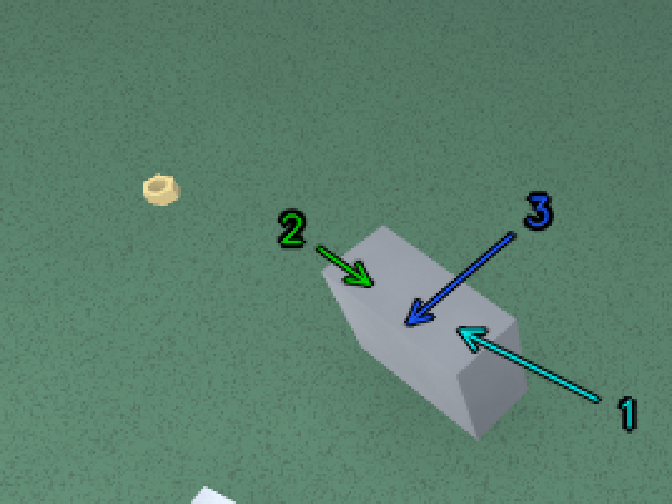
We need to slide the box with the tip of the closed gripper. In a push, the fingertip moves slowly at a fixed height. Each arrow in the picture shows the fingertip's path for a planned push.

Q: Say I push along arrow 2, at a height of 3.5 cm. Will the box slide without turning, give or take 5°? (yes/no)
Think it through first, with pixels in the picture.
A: The push goes from [320, 249] to [368, 283].
In the picture, it goes mostly right.
The center of mass is at [431, 334]. Projected to the push's height, it's at [427, 322].
The push's line passes through the center of mass.
Pushing right, through the center of mass, slides it with almost no turn.
Answer: yes
